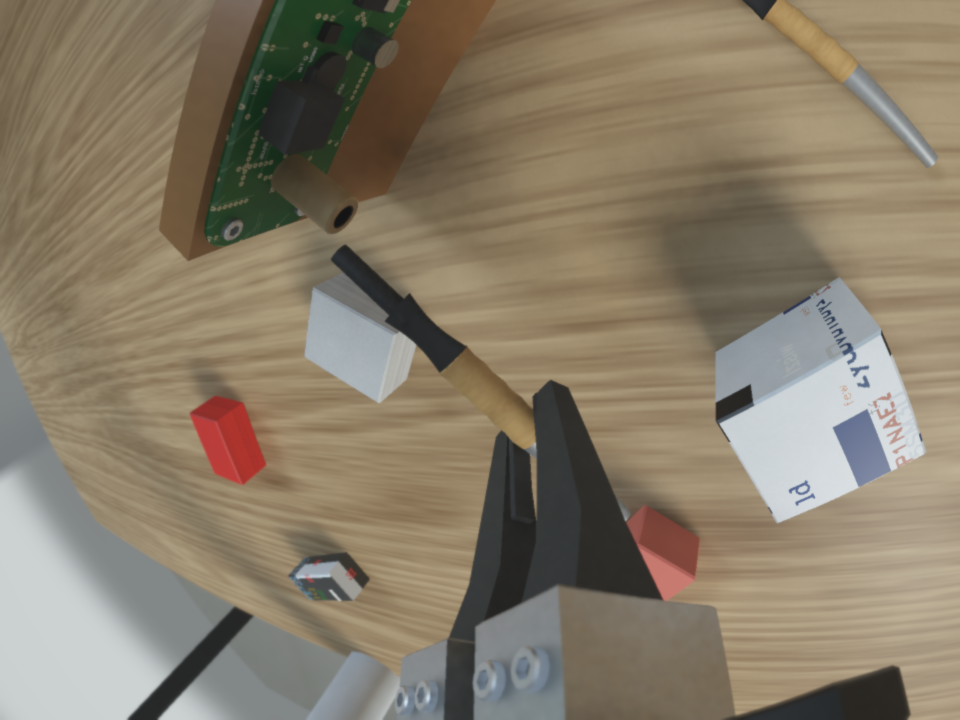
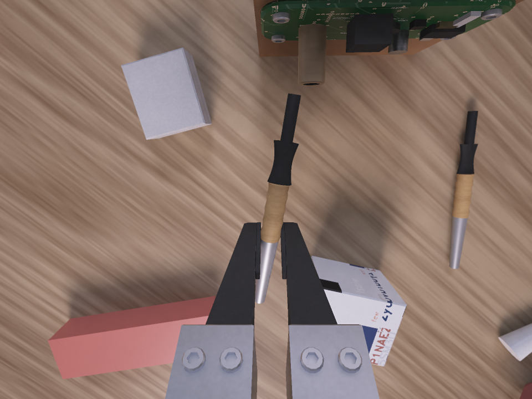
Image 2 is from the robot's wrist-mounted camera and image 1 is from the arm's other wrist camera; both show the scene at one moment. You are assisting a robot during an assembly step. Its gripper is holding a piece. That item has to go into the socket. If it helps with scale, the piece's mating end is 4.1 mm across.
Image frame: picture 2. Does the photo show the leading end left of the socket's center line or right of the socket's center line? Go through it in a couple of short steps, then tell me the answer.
Leading end at (294, 94), socket at (311, 84)
Gap along the axis ≈ 3.1 mm
Pushed straight in, it lands at (294, 83)
Its miss has a component of 16.8 px left
Scale that way ≈ 3.27 px/mm
Offset = 16.8 / 3.27 = 5.1 mm
=> Left

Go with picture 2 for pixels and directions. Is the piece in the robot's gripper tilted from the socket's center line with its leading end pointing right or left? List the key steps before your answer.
Leading end at (294, 94)
50 mm back along its center line: (269, 238)
If it were straight, that would be at (293, 246)
The difference has a component of 24.6 px left
At about 2.83 px/mm, that's 24.6 / 2.83 = 8.7 mm
Its rear end leans asin(8.7 / 50) = 10° that way, so its leading end points right
=> Right

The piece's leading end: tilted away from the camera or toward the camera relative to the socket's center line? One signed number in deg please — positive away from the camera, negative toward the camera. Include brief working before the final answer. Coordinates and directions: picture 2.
If it were straight, the piece would be seen about 85° from end-on
It's seen about 91° from end-on
Its rear end leans 91 - 85 = 6° away from the camera, so its leading end points toward the camera
=> -6

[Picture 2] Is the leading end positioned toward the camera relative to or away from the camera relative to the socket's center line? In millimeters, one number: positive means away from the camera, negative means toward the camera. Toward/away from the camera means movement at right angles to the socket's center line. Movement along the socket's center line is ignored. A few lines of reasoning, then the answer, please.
Picture 2: leading end at (294, 94), socket at (311, 84)
Picture 1: leading end at (338, 252), socket at (343, 217)
Let g be the gap along the axis, d the offset away from picture 2's camera, and s the offset to the right in picture 2
s ≈ -5.1 mm
In picture 2 it looks 2.7 mm out along the axis: 0.99 g + 0.12 d = 2.7
In picture 1 it looks 5.6 mm across the axis (down is positive): -0.64 d - 0.77 s = 5.6
Solving: g = 3.0 mm, d = -2.6 mm
=> -2.6

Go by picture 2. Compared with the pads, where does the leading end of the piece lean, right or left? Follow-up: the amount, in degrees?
Right, 9 degrees

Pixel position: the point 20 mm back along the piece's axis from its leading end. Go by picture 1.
(417, 326)

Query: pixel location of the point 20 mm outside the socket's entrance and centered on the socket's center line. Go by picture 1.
(425, 283)

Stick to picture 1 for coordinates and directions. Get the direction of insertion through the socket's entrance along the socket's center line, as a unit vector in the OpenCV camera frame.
[-0.77, -0.64, 0.05]

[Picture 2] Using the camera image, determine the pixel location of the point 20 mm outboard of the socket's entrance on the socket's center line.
(310, 149)

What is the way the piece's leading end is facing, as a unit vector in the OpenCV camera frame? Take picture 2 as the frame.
[0.15, -0.93, -0.34]

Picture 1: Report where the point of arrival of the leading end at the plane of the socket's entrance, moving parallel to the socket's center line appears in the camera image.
(326, 242)
